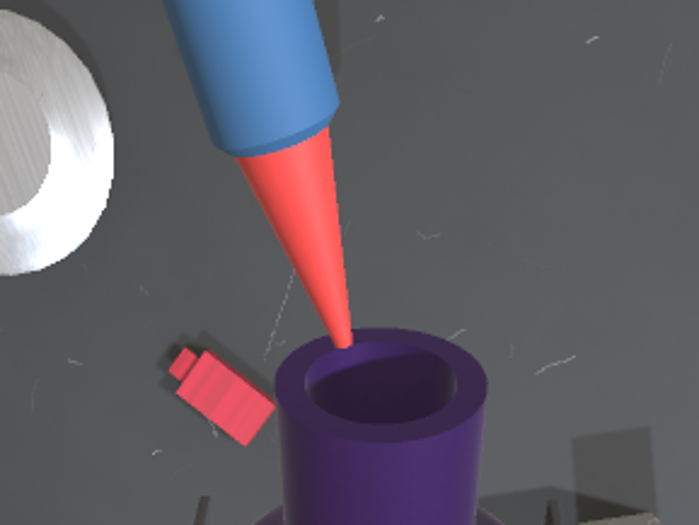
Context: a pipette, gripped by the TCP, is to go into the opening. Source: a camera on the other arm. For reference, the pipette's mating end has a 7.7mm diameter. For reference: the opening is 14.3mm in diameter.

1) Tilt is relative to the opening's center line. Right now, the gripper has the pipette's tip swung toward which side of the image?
Right

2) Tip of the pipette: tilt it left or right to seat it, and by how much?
Left by 15°

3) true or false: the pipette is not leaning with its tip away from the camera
true

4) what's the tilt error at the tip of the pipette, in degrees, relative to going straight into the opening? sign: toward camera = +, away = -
+4°

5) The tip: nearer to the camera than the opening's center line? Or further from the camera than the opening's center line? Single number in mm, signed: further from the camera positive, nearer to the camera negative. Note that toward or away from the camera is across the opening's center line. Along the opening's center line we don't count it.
-3.3

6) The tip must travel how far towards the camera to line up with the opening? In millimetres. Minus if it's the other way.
-3.3

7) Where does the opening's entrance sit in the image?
[380, 381]

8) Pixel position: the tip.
[343, 344]

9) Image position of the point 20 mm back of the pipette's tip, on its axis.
[269, 102]

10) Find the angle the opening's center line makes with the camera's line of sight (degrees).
58°

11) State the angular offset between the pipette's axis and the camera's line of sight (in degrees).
65°

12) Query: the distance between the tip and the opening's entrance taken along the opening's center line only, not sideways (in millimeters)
5.7 mm

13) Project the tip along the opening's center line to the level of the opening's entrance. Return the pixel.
[344, 400]
